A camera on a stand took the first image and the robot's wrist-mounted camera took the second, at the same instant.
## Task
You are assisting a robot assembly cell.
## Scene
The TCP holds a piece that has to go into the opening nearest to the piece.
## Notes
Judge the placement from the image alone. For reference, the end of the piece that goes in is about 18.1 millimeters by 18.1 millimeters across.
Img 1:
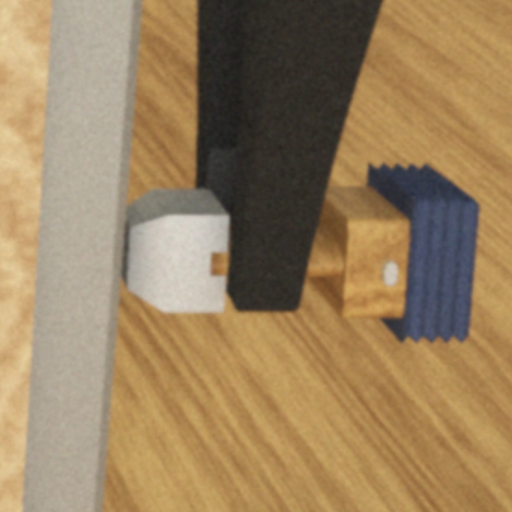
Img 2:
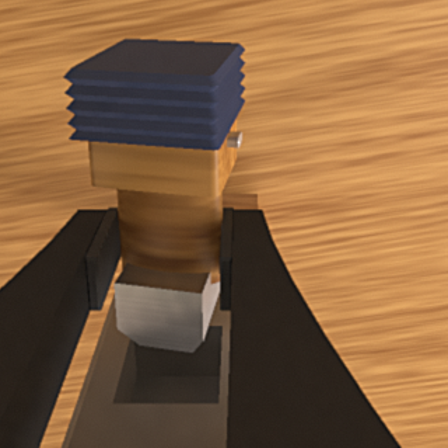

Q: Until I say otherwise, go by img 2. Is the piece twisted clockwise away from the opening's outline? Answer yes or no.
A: Yes
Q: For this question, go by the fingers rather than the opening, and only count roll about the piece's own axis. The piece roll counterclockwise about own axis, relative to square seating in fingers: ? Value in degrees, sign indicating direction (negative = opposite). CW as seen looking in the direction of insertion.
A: -10
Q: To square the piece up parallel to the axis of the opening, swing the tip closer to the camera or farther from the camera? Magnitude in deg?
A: 0 deg
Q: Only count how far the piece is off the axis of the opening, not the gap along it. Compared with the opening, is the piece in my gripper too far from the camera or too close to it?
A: It's too far from the camera.
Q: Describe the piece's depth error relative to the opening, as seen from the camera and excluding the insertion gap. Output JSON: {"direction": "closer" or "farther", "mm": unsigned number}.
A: {"direction": "farther", "mm": 6}
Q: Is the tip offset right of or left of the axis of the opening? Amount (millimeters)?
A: right, 1 mm
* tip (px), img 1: (123, 248)
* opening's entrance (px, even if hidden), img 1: (109, 221)
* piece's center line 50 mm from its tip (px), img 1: (386, 249)
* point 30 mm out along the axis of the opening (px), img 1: (269, 221)
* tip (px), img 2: (174, 328)
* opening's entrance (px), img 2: (172, 361)
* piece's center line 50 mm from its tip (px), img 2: (165, 116)
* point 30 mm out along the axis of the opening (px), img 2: (167, 236)
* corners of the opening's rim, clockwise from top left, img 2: (133, 325), (222, 325), (218, 403), (112, 403)
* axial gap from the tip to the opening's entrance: 3 mm
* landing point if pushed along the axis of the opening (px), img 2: (174, 340)
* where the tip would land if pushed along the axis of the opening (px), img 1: (107, 248)
